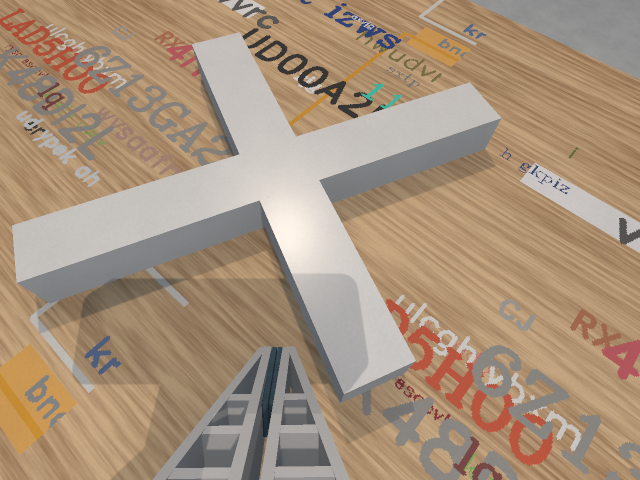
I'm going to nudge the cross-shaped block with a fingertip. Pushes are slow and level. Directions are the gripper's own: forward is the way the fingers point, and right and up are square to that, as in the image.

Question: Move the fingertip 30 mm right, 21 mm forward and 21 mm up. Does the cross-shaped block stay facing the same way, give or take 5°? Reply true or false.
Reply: false
